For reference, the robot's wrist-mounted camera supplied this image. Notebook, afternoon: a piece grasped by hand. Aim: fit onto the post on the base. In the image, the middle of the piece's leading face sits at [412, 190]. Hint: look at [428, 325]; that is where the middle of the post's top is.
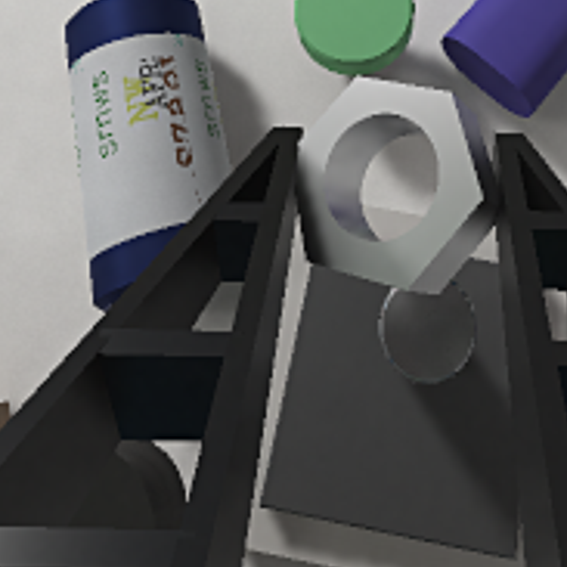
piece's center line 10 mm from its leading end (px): [389, 179]
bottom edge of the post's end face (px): [428, 379]
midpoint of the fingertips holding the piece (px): [398, 149]
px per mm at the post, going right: 6.3
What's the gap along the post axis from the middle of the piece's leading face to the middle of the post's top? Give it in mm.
Unclear when looking along the axis: probably 8 to 23 mm. A side view would help.
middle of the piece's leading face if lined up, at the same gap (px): [432, 322]
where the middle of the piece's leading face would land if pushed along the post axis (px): [410, 207]
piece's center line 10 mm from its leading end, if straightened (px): [414, 177]
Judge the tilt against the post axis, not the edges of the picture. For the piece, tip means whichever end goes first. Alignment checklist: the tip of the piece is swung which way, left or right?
right
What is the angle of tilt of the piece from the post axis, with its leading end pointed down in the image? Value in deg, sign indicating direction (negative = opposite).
-1
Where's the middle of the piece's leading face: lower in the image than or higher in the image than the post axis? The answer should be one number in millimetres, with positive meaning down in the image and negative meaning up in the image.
-17.7
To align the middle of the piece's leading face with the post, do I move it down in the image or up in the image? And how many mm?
17.7 mm down
